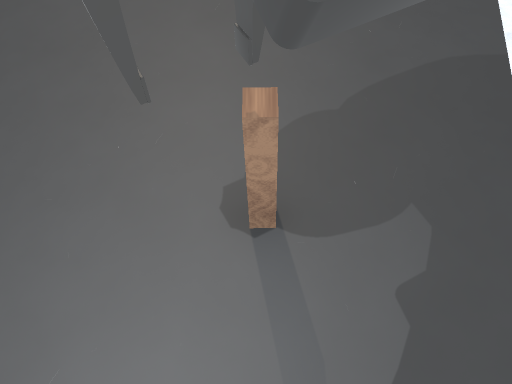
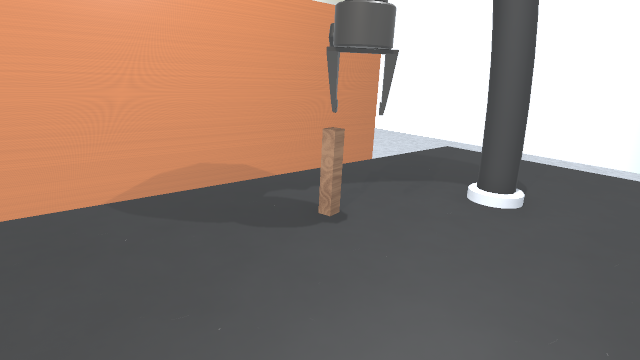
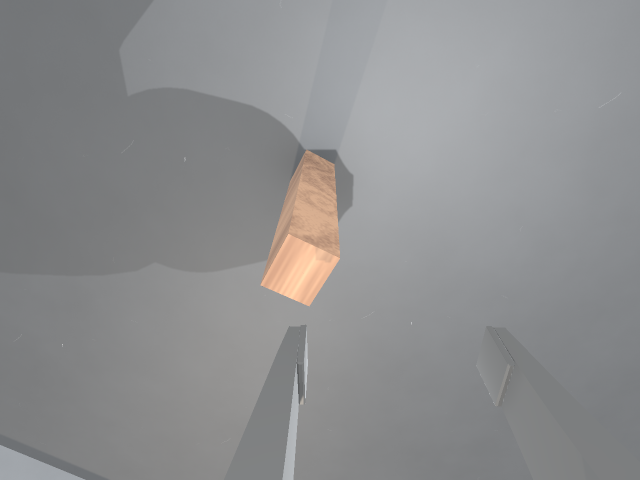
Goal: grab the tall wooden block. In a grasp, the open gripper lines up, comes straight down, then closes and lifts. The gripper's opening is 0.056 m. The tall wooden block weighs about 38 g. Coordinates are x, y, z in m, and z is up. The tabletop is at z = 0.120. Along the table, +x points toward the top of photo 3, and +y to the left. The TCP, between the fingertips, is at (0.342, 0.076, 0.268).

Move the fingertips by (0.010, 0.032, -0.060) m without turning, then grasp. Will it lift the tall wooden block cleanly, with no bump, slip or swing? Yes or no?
Yes

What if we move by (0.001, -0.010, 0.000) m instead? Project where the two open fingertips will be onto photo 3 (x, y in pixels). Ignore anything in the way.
(337, 342) and (511, 343)

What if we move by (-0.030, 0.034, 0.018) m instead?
(199, 454) and (373, 456)
